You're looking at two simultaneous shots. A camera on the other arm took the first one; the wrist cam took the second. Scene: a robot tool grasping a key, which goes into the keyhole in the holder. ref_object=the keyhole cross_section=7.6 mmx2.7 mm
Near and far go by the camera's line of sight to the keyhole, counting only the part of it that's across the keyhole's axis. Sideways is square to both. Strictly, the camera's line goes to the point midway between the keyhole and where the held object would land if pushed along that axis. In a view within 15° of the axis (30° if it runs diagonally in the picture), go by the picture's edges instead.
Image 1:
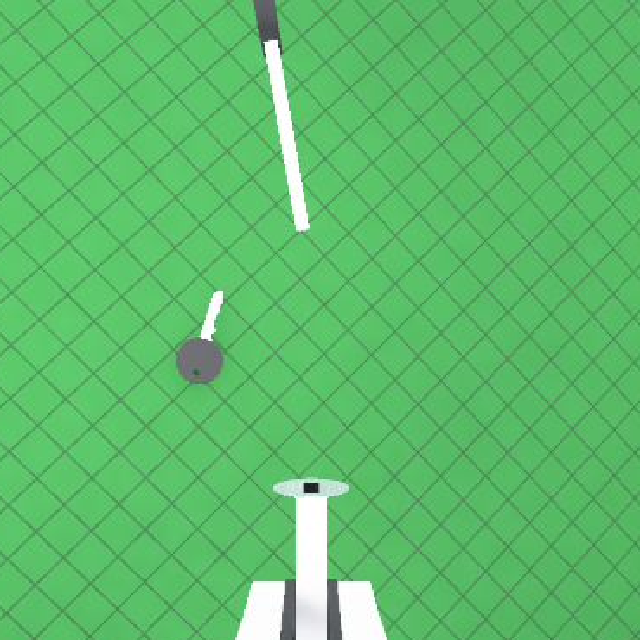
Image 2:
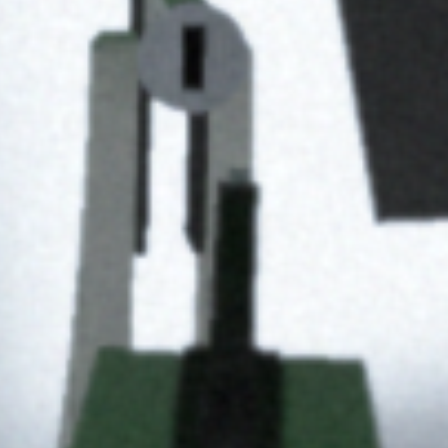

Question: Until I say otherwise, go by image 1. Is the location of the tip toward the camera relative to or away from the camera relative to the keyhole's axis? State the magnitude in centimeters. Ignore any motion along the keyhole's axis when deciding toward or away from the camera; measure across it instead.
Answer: toward, 0.29 cm
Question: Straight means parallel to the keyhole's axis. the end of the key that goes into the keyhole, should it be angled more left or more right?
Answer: left
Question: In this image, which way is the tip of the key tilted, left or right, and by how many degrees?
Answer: Right, 10 degrees
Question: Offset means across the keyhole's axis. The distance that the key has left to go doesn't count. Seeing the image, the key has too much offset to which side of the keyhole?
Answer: The left
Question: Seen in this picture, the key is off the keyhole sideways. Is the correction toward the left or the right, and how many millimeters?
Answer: Toward the right, 1.3 mm
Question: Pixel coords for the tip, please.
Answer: (302, 230)
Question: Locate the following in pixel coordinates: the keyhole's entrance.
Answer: (311, 487)
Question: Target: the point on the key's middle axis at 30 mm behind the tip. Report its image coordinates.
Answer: (268, 27)
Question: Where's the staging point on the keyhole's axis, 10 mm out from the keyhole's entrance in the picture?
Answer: (311, 429)
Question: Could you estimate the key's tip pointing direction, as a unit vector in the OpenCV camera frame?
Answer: [0.17, 0.98, 0.14]
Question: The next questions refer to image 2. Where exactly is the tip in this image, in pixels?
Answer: (238, 195)
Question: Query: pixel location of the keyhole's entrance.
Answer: (193, 57)
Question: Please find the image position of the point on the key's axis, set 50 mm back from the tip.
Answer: (228, 427)
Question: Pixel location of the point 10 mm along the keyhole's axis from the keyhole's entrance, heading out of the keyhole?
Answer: (205, 79)
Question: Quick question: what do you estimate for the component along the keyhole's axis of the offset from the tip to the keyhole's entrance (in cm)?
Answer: 4.20 cm
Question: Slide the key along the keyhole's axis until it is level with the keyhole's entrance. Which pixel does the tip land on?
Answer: (181, 82)
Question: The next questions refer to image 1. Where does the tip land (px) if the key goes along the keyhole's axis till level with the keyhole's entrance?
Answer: (303, 492)
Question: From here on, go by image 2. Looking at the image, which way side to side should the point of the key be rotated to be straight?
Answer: Left
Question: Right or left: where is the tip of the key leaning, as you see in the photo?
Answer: right
